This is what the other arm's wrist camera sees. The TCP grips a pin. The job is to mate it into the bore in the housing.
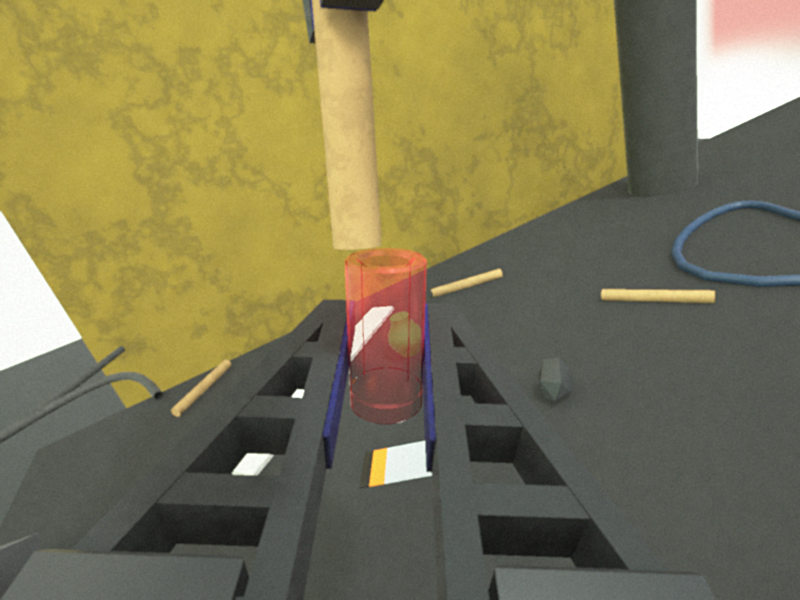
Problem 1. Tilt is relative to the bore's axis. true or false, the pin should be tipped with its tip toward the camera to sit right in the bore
false
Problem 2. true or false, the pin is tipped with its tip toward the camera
true
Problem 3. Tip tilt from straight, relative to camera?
8° toward the camera.
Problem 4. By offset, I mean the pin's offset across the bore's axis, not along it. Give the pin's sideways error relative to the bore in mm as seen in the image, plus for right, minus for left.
-4 mm
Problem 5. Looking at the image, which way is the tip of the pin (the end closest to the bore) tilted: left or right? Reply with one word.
right
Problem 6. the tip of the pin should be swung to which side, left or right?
left
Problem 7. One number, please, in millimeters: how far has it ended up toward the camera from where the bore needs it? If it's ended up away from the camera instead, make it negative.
+5 mm
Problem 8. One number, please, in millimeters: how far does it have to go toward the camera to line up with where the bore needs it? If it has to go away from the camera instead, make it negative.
-5 mm
